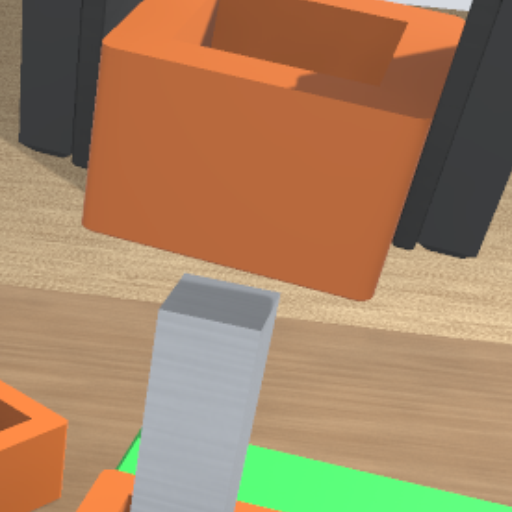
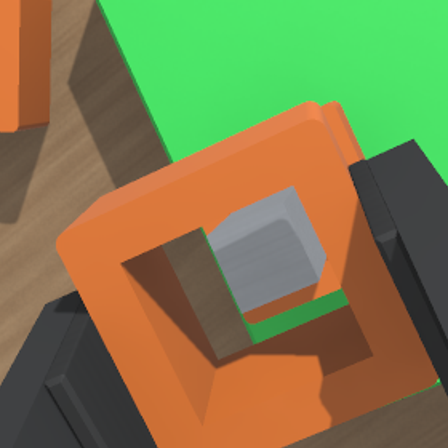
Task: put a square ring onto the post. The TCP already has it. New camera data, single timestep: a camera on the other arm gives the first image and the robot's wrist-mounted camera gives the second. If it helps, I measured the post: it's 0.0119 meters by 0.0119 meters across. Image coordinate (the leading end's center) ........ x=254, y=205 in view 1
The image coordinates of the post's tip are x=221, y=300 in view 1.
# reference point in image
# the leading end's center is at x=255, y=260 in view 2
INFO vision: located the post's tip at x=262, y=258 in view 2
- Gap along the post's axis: 10.8 mm
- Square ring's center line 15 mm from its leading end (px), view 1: x=287, y=62
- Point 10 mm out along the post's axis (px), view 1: x=236, y=214
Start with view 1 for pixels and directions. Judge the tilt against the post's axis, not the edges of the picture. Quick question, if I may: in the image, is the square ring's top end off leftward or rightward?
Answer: It is off 2° rightward.
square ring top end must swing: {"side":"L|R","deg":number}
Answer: {"side":"L","deg":2}
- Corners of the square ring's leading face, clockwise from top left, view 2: x=91, y=200, x=316, y=96, x=419, y=319, x=198, y=412
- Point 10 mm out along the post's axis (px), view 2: x=251, y=275
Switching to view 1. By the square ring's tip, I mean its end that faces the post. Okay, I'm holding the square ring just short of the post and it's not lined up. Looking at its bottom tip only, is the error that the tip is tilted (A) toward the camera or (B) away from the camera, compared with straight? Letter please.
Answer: B
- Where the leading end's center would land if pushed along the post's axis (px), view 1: x=237, y=297
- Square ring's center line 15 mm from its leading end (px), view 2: x=248, y=299
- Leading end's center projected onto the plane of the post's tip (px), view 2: x=266, y=243
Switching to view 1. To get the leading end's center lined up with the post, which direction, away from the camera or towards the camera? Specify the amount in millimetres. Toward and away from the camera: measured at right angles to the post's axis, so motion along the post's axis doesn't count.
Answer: Towards, 1.5 mm
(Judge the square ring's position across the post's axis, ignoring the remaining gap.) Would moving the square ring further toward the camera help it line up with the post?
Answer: Yes
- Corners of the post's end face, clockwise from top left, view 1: x=184, y=272, x=280, y=292, x=260, y=331, x=158, y=309
